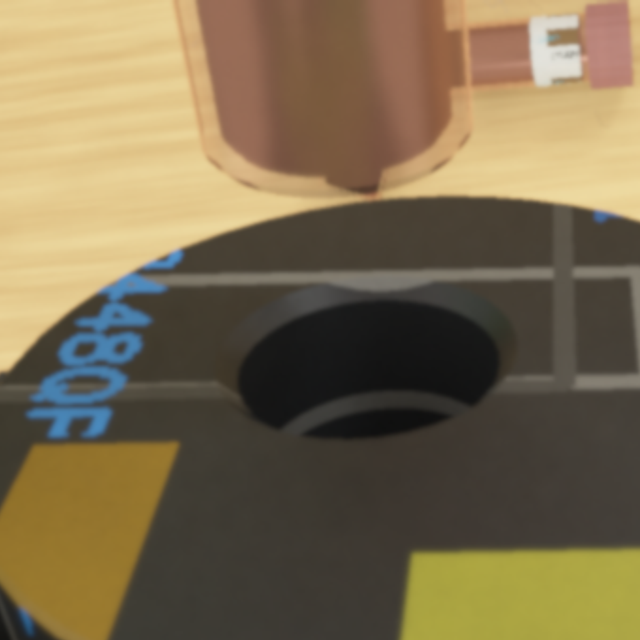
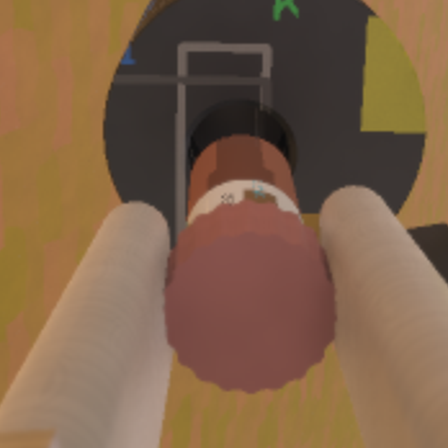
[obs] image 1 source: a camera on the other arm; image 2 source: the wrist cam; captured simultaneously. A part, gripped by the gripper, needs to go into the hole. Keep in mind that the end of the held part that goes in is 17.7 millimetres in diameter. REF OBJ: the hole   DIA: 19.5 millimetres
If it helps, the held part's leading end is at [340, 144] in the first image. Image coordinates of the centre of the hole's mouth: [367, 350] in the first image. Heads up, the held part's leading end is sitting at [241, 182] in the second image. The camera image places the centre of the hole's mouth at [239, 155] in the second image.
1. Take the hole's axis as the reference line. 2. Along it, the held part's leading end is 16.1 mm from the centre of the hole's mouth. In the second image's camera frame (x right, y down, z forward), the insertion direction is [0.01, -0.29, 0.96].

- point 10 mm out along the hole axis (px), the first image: [351, 227]
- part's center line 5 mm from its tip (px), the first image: [330, 69]
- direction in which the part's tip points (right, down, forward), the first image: [0.02, 0.77, 0.63]
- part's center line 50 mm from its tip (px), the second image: [249, 308]
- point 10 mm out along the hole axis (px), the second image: [240, 171]
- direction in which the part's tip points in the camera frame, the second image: [0.01, -0.29, 0.96]
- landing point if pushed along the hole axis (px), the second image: [239, 155]
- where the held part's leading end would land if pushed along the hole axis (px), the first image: [367, 350]
